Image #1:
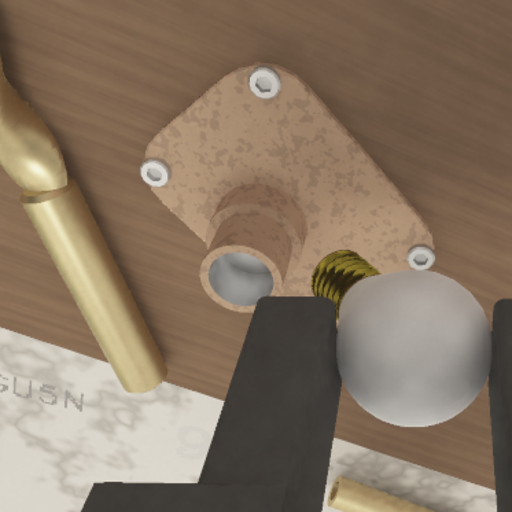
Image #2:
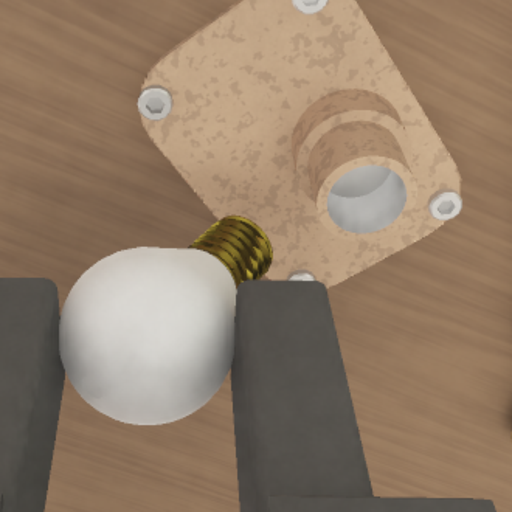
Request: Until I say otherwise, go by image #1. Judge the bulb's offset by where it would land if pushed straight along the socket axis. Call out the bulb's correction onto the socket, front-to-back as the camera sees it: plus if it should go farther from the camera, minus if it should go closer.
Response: +11.7 mm
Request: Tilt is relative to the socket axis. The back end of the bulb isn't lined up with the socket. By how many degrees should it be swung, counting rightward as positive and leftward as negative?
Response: -31.4°
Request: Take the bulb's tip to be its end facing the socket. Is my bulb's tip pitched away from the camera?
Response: Yes.
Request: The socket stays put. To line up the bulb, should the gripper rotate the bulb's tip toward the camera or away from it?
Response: Rotate the tip 15.5° toward the camera.
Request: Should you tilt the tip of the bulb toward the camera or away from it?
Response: toward
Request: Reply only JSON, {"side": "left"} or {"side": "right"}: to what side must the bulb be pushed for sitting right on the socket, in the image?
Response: {"side": "left"}
